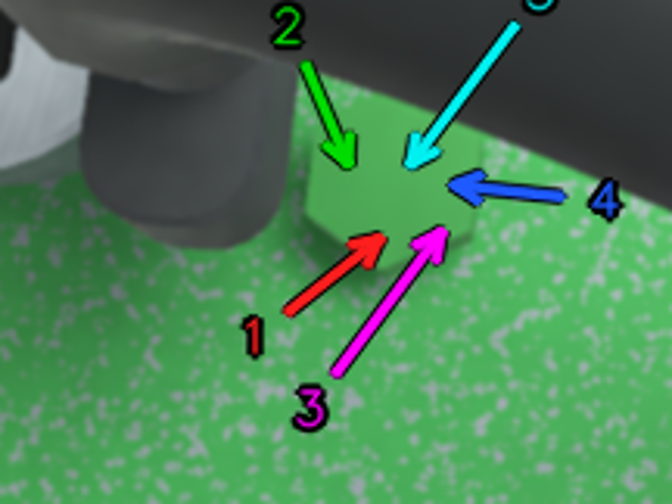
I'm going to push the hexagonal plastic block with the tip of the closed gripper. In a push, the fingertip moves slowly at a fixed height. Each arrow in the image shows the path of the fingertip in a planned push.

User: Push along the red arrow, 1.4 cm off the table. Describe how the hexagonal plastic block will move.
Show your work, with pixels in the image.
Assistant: The push goes from [288, 311] to [379, 238].
In the image, it goes mostly right.
The center of mass is at [396, 180].
The push's line passes below the center of mass.
Pushing right, below the center of mass, turns it counterclockwise.
Answer: It slides, and turns counterclockwise by about 25° (seen from above).
